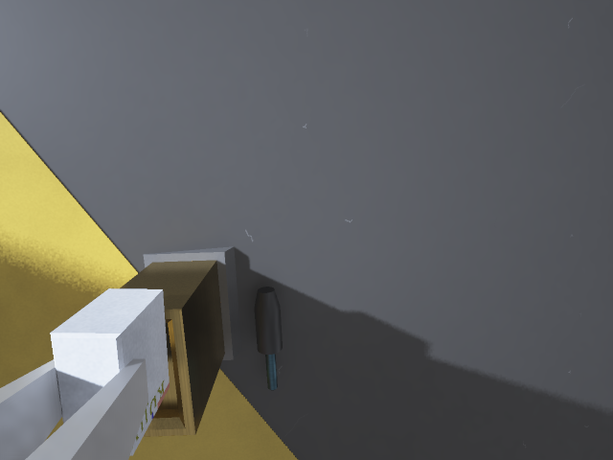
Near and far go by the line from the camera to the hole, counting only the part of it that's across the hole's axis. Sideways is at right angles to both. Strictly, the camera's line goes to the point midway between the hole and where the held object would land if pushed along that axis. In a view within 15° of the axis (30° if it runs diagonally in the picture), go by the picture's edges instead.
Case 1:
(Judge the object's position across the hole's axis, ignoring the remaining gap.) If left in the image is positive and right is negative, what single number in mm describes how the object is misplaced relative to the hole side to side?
+6.5 mm

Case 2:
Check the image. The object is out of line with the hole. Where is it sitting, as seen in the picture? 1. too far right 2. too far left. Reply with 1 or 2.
2

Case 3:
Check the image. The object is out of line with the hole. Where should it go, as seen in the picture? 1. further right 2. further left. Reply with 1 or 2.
1

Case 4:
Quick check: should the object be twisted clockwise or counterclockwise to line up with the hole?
counterclockwise

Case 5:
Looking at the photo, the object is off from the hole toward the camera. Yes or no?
Yes
